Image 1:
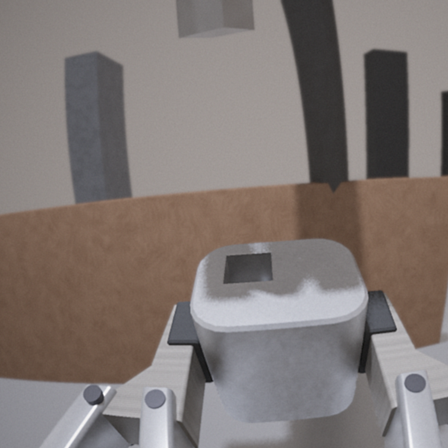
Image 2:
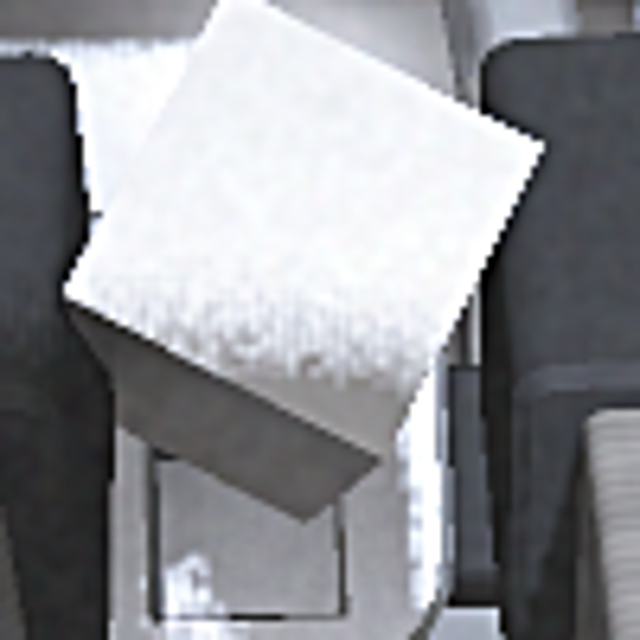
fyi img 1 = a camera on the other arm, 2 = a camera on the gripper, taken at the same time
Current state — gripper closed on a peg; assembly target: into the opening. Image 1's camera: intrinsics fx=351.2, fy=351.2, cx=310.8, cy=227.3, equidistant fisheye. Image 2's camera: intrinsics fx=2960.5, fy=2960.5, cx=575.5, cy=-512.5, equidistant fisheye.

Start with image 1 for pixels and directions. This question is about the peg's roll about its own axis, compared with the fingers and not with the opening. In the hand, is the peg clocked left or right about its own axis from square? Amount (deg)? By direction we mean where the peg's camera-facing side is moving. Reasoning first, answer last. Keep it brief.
Across its tip, its midline runs from (196, 37) to (240, 28)
Square in the fingers, that would run from (190, 37) to (244, 29)
So it's rolled about 29° left
Answer: 29° left

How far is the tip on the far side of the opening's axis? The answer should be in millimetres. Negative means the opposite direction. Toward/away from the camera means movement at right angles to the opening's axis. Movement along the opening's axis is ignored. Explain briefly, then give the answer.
Tip at (217, 33), opening at (248, 266)
Gap along the axis ≈ 50.6 mm
Pushed straight in, it lands at (240, 268)
Its miss has a component of 0.7 px closer to the camera
Scale that way ≈ 2.55 px/mm
Offset = 0.7 / 2.55 = 0.3 mm
Answer: -0.3

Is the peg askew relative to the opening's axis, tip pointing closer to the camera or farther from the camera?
closer

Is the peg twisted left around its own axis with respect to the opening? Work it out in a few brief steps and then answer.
Across its tip, its midline runs from (196, 37) to (240, 28)
Matched to the opening, that would run from (190, 37) to (244, 29)
So it's rolled about 29° left
Answer: yes

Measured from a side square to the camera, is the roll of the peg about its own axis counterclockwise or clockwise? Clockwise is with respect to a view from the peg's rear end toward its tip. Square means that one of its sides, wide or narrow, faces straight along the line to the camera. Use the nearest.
clockwise

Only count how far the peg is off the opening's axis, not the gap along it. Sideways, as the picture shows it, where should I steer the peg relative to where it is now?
Further right

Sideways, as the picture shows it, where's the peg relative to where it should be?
Too far left

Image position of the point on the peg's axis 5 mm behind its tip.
(215, 7)

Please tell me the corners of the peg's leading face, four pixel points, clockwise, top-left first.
(178, 38), (223, 27), (254, 30), (212, 38)

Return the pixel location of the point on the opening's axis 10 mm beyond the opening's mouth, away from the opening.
(243, 229)

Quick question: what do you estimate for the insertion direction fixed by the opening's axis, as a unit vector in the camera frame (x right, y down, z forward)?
[0.01, 0.86, 0.51]

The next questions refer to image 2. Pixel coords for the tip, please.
(255, 373)

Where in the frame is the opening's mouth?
(244, 523)

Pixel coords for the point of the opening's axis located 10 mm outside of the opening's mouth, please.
(240, 502)

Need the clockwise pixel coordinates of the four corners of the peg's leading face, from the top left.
(206, 223), (407, 325), (306, 524), (102, 419)

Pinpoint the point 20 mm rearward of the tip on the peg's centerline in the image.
(270, 326)

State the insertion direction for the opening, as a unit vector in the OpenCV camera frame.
[-0.08, 0.45, 0.89]

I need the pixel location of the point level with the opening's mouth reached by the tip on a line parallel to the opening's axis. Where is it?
(272, 514)

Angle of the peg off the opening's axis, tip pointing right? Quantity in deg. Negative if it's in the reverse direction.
-3
